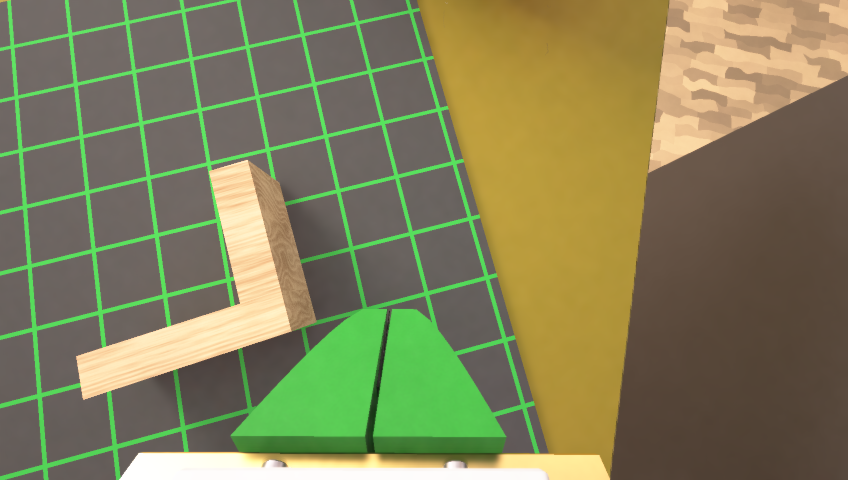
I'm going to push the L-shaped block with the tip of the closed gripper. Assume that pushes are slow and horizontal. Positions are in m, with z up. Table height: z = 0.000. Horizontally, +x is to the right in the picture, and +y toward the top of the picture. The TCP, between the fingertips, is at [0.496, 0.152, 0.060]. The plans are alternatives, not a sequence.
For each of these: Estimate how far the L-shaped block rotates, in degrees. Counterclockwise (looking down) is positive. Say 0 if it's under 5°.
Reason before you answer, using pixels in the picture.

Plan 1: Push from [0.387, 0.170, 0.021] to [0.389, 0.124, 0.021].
Center of mass: [232, 293]
Path: [166, 271] to [160, 375]
Looking along the push, its line passes 0.028 m right of the center of mass.
Pushing on the right turns it counterclockwise.
Answer: 22

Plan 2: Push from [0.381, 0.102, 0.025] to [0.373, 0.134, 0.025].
Center of mass: [232, 293]
Path: [127, 432] to [118, 354]
Looking along the push, its line passes 0.047 m left of the center of mass.
Pushing on the left turns it clockwise.
Answer: -15

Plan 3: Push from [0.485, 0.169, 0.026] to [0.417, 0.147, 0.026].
Center of mass: [232, 293]
Path: [374, 273] to [218, 323]
Looking along the push, its line passes 0.013 m left of the center of mass.
Pushing on the left turns it clockwise.
Answer: -42

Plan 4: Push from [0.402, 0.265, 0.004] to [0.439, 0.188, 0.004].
Center of mass: [232, 293]
Path: [238, 105] to [295, 239]
Looking along the push, its line passes 0.033 m left of the center of mass.
Pushing on the left turns it clockwise.
Answer: -40
